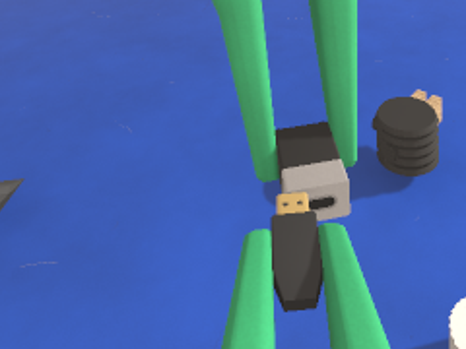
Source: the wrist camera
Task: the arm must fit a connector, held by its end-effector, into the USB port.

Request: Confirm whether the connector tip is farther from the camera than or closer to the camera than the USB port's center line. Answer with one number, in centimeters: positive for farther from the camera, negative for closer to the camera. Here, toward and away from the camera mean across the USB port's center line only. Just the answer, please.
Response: -0.6

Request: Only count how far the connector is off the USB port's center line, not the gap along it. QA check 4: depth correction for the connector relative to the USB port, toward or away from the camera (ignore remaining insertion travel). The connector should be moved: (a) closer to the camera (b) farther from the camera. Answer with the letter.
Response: b

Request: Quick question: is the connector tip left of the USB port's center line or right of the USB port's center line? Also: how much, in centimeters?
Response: left, 0.6 cm

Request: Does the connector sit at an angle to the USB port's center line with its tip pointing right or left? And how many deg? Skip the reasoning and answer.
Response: right, 7 degrees

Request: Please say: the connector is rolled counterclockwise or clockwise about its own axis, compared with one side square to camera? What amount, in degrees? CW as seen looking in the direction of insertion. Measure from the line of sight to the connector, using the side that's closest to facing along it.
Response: clockwise, 1 degree
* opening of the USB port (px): (318, 203)
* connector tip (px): (292, 196)
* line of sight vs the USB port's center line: 47 degrees

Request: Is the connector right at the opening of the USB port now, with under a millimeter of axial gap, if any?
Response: yes
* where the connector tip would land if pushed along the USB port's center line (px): (291, 194)
